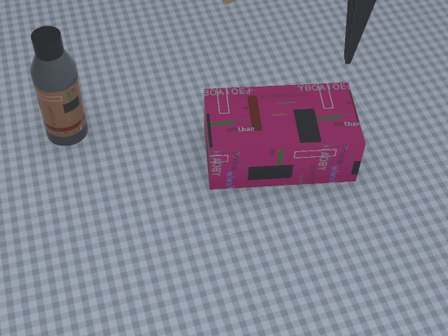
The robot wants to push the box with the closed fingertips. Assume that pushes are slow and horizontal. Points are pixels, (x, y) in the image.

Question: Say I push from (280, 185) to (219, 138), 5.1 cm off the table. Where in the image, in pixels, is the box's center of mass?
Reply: (279, 135)

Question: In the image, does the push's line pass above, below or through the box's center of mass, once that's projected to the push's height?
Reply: Below it

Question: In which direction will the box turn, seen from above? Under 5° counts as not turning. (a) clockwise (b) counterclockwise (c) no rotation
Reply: a
